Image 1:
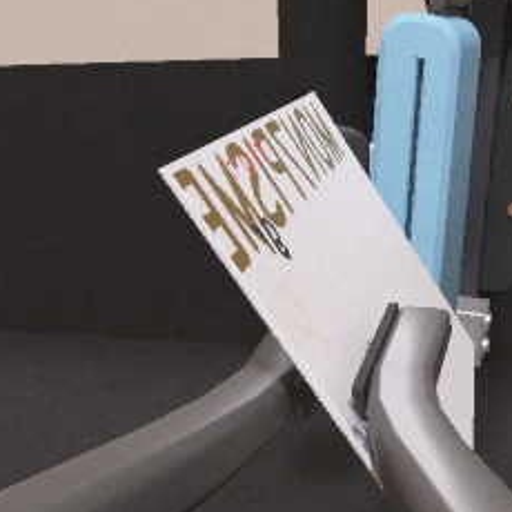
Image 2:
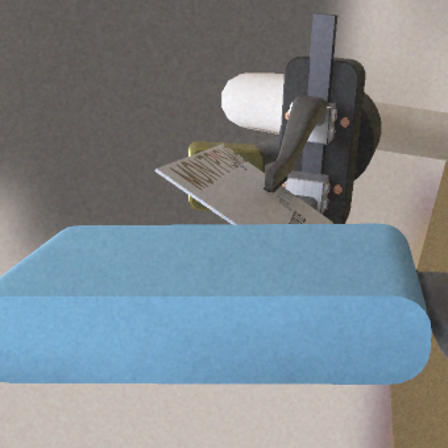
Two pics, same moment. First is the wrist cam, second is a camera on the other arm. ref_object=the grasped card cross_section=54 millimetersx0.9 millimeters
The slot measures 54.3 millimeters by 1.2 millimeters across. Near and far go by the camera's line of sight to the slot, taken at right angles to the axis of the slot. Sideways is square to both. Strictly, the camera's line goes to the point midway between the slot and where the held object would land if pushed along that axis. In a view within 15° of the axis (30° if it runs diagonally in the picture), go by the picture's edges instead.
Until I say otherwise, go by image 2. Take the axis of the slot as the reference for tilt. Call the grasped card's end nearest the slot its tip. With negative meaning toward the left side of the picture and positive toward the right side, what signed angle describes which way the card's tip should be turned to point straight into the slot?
+3°
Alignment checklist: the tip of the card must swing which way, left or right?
right
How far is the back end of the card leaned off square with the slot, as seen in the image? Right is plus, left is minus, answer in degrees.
3°
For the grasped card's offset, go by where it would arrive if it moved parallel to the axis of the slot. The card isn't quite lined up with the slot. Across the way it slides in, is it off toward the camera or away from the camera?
away
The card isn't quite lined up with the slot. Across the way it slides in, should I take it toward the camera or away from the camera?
toward
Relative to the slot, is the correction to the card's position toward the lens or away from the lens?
Toward the lens
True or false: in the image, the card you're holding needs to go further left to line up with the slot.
True
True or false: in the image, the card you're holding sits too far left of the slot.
False
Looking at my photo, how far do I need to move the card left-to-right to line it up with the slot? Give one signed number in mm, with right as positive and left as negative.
-1.8 mm
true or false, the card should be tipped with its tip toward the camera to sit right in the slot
false
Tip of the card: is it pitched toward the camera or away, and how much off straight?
Toward, 6°
